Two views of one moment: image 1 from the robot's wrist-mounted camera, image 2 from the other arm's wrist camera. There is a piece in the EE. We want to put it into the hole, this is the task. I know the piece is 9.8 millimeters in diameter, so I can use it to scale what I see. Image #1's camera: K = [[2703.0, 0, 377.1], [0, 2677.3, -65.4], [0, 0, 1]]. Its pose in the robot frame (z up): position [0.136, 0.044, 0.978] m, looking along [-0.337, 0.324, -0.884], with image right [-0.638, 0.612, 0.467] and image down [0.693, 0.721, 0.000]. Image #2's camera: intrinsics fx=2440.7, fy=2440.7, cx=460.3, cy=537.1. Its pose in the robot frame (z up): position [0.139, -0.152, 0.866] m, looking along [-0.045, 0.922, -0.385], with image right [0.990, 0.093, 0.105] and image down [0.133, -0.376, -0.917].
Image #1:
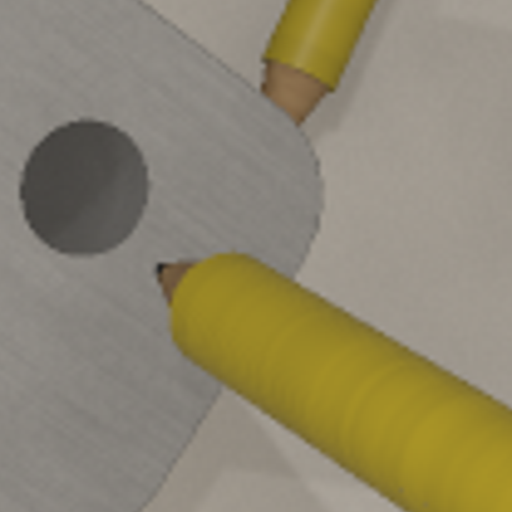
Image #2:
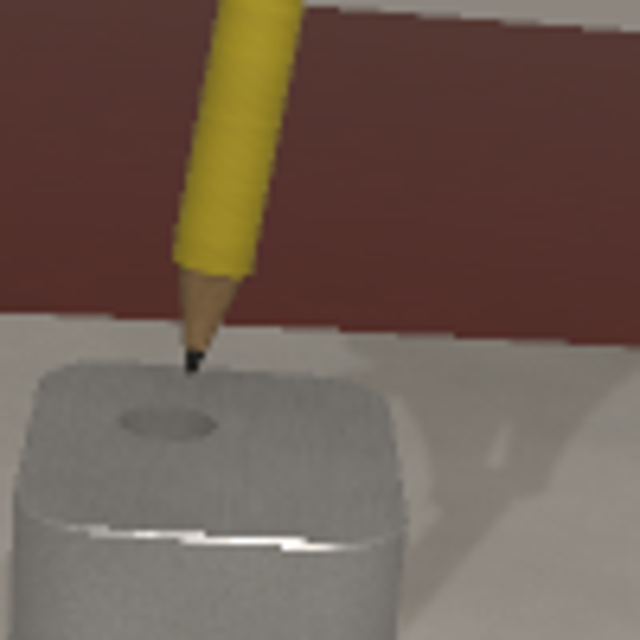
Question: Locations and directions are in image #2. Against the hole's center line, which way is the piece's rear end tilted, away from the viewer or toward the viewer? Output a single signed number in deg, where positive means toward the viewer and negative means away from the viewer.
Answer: -4

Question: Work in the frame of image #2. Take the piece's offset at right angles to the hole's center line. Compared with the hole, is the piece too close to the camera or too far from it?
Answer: Too far

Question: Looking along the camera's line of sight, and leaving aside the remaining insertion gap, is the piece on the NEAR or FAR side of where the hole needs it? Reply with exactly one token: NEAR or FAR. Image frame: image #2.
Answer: FAR

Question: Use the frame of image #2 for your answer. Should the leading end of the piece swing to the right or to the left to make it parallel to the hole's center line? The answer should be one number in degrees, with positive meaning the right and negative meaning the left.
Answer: 7

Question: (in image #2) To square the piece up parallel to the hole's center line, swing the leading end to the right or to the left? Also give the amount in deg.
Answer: Right, 7°

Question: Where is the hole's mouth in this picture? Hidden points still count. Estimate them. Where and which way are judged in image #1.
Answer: (85, 188)

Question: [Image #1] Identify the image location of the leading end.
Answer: (160, 268)

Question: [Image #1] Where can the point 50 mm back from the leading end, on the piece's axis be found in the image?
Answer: (435, 445)

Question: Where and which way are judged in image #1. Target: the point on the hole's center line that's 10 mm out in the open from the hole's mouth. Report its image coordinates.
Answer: (130, 198)

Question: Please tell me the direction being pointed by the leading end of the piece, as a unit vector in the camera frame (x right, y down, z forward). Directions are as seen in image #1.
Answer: [-0.45, -0.14, 0.88]

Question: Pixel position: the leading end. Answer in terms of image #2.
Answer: (190, 373)

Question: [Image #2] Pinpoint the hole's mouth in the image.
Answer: (167, 422)

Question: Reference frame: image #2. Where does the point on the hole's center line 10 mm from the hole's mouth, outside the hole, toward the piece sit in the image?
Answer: (172, 343)

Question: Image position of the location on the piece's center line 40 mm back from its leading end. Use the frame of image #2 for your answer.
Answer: (252, 51)

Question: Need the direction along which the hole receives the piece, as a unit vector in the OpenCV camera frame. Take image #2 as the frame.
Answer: [-0.11, 0.92, 0.38]

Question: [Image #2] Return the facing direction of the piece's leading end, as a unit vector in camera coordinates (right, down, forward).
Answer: [-0.22, 0.93, 0.31]

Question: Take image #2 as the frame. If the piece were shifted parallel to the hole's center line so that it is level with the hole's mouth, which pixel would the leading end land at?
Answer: (188, 400)

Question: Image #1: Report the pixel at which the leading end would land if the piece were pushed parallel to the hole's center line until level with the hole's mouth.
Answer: (144, 264)
